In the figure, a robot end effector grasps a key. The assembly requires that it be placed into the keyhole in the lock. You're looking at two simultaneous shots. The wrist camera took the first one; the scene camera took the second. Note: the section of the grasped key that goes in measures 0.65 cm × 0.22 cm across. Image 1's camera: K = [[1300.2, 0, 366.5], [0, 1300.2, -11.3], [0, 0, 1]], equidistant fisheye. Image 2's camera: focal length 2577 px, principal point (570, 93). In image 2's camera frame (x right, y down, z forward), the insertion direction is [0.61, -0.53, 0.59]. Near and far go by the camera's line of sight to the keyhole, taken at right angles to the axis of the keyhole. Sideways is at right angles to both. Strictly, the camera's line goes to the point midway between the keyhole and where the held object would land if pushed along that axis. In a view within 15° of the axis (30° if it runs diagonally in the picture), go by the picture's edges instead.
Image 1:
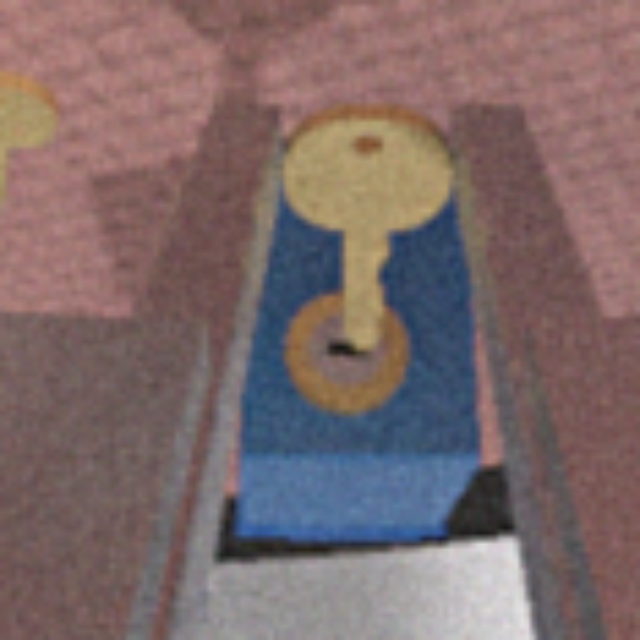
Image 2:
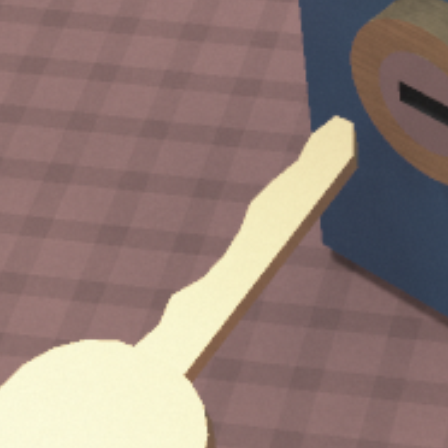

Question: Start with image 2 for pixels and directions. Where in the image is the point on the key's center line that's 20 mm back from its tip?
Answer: (224, 282)
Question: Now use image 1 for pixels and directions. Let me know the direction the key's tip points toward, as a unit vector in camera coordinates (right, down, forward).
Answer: [0.00, 0.77, 0.64]
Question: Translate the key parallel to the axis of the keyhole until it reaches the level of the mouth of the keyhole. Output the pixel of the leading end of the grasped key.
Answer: (363, 361)
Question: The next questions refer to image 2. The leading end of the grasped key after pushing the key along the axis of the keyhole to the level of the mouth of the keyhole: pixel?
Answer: (405, 77)
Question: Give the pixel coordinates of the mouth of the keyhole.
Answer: (426, 104)
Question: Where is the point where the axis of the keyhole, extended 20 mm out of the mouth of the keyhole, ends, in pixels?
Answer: (290, 216)
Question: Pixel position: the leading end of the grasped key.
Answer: (346, 125)
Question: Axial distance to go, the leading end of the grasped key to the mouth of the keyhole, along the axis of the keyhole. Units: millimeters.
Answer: 9 mm
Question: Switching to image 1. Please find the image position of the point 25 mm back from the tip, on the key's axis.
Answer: (367, 245)
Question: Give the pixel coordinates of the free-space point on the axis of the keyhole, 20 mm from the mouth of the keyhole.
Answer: (354, 306)
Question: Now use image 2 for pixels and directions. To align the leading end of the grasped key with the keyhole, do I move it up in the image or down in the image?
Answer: Down
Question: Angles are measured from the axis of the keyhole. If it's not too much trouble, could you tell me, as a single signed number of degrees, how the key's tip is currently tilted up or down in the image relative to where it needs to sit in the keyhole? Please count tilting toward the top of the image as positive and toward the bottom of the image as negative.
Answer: +12°
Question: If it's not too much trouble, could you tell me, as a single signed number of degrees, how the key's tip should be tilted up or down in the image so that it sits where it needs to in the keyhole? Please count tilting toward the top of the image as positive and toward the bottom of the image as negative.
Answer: -12°
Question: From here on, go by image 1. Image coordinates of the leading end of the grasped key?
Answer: (367, 344)
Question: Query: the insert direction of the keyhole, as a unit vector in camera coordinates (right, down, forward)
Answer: [-0.07, 0.57, 0.82]
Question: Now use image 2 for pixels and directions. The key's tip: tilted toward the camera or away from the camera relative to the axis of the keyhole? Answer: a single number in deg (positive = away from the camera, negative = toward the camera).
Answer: -10
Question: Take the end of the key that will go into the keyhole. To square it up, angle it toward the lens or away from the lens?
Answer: Away from the lens
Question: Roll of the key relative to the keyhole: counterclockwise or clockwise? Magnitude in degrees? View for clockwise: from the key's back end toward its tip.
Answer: 1° clockwise
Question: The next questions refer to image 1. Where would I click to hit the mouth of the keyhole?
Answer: (347, 349)
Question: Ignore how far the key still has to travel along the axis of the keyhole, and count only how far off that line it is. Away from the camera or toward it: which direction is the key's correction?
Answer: Away from the camera.
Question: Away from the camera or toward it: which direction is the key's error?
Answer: Toward the camera.
